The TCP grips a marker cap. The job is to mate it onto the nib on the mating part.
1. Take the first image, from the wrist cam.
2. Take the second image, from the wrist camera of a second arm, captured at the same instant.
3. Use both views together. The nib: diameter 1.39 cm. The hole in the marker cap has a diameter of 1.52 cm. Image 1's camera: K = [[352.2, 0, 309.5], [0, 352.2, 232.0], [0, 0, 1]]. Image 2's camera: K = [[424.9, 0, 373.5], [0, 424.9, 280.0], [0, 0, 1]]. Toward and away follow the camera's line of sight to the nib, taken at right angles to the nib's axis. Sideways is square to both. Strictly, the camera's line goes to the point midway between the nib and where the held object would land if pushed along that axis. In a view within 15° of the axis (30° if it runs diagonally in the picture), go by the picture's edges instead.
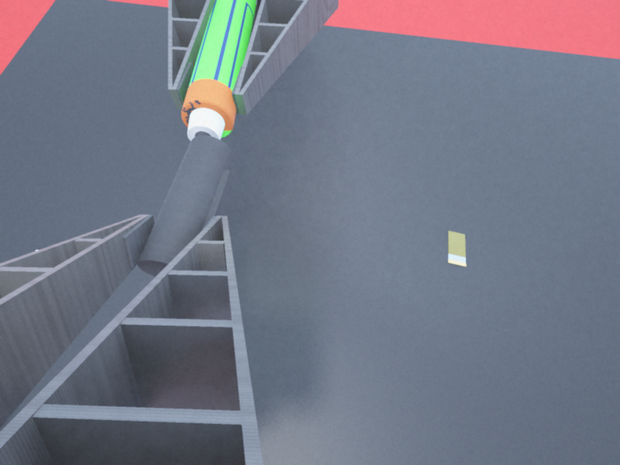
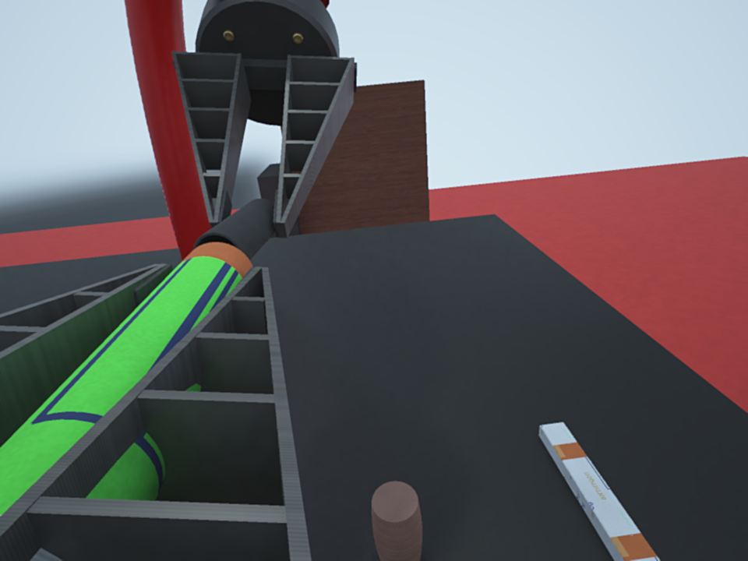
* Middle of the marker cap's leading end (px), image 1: (212, 151)
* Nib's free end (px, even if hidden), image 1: (201, 148)
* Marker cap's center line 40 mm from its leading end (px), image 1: (177, 240)
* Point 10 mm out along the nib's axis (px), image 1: (196, 168)
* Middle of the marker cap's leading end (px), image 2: (217, 256)
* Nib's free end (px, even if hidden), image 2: (231, 257)
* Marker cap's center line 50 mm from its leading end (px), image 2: (261, 218)
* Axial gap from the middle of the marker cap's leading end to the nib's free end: 1.2 mm
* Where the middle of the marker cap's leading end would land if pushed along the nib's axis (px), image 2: (216, 257)
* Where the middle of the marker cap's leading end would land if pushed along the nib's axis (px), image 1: (213, 148)
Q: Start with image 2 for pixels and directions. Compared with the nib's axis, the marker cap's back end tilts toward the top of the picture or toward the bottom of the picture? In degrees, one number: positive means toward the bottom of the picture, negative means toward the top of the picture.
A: 0
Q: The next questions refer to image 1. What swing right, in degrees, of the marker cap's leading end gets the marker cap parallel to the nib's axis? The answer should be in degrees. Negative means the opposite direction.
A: -7
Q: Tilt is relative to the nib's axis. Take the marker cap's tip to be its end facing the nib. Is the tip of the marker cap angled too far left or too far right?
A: Too far right
